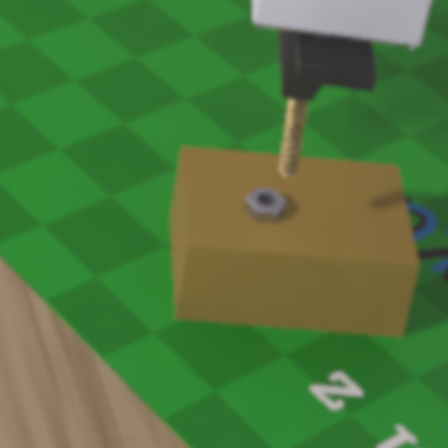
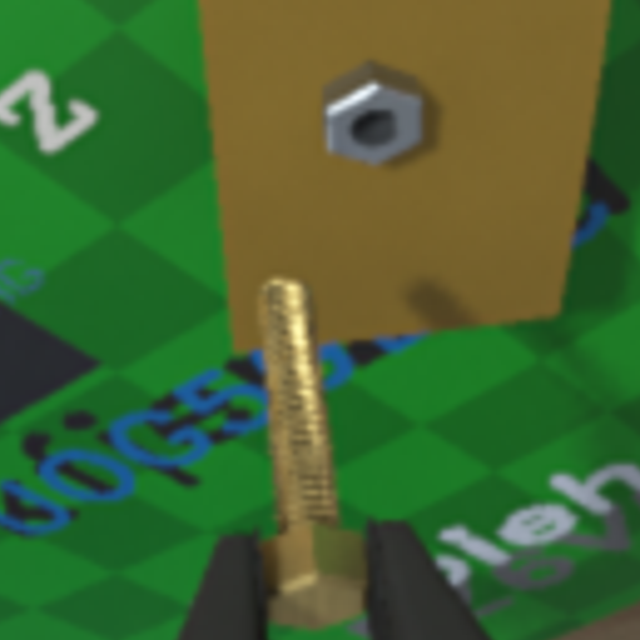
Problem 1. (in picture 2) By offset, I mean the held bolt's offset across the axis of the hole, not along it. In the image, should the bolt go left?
No

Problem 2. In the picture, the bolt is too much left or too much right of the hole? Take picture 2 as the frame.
Too much left

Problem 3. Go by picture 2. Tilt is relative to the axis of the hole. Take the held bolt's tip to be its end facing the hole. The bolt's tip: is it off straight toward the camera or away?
Away, by 3°.
